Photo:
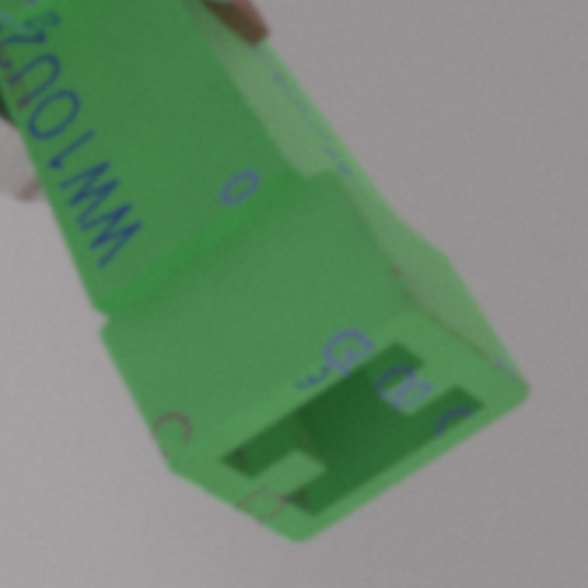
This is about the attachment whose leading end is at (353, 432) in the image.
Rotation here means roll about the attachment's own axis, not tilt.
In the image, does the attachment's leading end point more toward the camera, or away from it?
toward

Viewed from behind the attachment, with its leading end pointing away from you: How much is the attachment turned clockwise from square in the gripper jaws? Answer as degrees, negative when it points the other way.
-16
